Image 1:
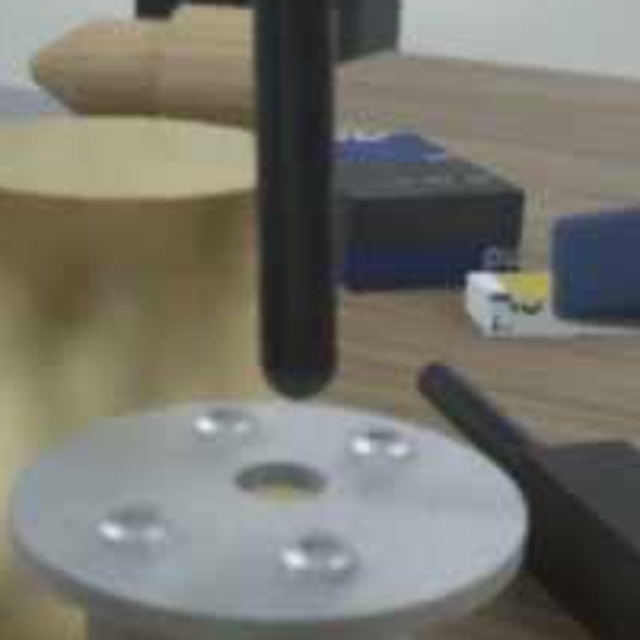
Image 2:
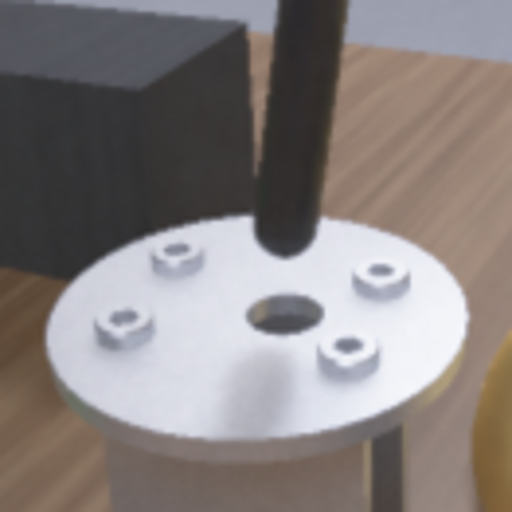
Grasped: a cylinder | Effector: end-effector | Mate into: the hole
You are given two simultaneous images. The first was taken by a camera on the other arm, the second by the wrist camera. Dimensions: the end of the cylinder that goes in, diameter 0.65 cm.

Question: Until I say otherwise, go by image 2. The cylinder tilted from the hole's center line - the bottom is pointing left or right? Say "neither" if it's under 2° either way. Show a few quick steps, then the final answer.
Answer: Bottom at x=281, y=255
20 mm back along its center line: x=306, y=58
If it were straight, that would be at x=271, y=60
The difference has a component of 35.0 px right
At about 10.86 px/mm, that's 35.0 / 10.86 = 3.2 mm
Its tail end leans asin(3.2 / 20) = 9° that way, so its bottom points left
So: Left

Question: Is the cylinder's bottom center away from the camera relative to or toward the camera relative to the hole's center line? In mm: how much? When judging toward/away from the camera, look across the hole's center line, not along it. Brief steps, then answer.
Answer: Image 2: bottom at x=281, y=255, hole at x=285, y=314
Image 1: bottom at x=299, y=400, hole at x=281, y=480
Let g be the gap along the axis, d the offset away from image 2's camera, and s the offset to the right in image 2
s ≈ -0.1 mm
In image 2 it looks 5.6 mm out along the axis: 0.86 g + 0.52 d = 5.6
In image 1 it looks 1.2 mm across the axis (right is positive): -1.0 d - 0.06 s = 1.2
Solving: g = 7.2 mm, d = -1.2 mm
So: 1.2 mm toward

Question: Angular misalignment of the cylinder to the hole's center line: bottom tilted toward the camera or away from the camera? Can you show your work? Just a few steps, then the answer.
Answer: If it were straight, the cylinder would be seen about 62° from end-on
It's seen about 65° from end-on
Its tail end leans 65 - 62 = 3° away from the camera, so its bottom points toward the camera
So: Toward
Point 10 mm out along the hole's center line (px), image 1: x=285, y=368
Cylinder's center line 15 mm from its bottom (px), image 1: x=296, y=216
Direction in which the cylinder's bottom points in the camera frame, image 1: [0.01, 0.97, 0.23]
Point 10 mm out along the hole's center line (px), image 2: x=280, y=224
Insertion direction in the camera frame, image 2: [0.04, 0.93, 0.36]
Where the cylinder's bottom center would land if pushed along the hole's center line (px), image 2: x=284, y=320
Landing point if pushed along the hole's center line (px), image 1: x=295, y=481

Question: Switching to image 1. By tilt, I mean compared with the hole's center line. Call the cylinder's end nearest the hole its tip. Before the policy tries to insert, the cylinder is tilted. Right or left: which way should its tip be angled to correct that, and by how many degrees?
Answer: Left, 3 degrees

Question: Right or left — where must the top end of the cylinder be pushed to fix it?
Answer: It must be pushed to the right.

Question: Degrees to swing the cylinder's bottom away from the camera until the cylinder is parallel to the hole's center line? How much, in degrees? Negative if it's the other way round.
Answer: 9

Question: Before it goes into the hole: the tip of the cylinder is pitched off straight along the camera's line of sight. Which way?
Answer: Toward the lens
